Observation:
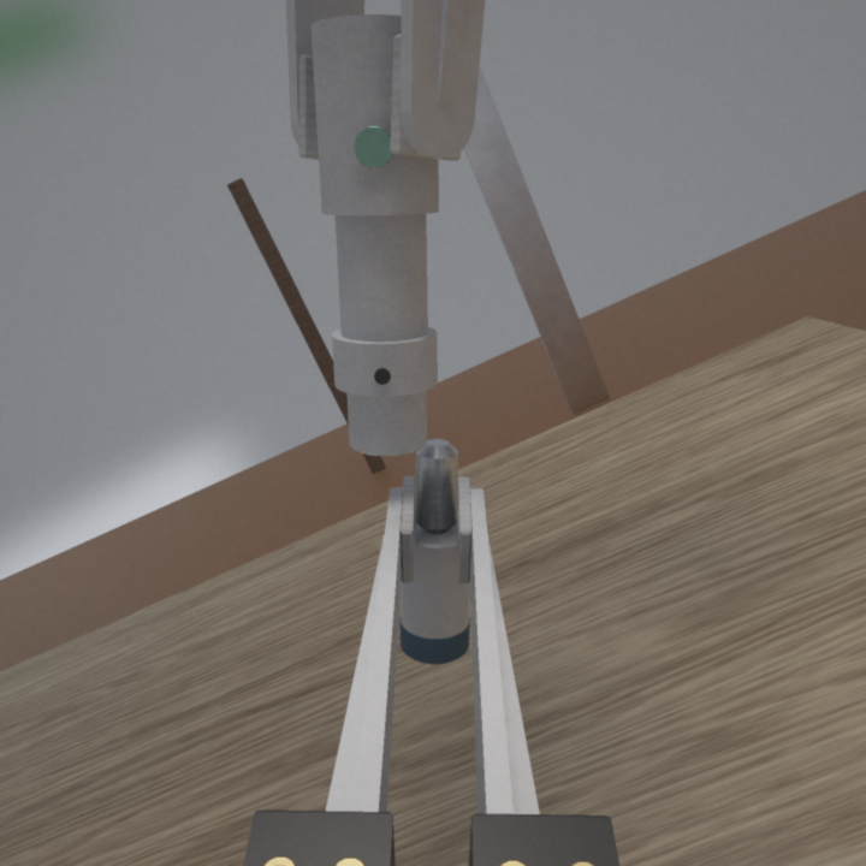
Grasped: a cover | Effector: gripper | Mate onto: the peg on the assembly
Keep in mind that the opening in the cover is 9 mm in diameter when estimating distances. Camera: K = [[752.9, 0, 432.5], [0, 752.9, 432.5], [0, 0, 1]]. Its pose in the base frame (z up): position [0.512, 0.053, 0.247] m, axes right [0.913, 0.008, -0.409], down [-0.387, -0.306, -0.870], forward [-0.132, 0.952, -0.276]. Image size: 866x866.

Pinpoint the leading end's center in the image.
(388, 443)
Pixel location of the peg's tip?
(437, 442)
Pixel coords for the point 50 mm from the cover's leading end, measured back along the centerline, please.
(379, 173)
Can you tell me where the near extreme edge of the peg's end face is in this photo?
(437, 446)
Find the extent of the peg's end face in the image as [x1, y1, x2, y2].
[425, 439, 448, 446]
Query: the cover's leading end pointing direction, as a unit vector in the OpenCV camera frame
[0.01, 0.95, 0.32]
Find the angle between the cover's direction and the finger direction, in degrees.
4.5 degrees
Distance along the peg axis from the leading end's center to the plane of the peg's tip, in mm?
2.2 mm
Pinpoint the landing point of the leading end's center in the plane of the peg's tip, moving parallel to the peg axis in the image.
(388, 453)
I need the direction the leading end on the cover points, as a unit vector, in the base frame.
[-0.40, 0.02, -0.92]
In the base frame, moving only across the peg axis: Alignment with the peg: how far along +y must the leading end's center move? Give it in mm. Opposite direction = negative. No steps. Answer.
7.2
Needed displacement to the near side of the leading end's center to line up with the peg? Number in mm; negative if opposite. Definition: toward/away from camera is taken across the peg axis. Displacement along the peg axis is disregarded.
-6.9
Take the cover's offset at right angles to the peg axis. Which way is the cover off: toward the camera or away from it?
Toward the camera, 6.9 mm.
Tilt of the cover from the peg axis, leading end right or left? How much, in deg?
Right, 1.4 degrees
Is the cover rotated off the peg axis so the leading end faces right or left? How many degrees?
Right, 1.4 degrees
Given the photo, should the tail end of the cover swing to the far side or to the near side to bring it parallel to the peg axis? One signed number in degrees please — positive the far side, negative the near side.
1.0
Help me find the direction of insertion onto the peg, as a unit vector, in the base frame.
[-0.42, 0.00, -0.91]
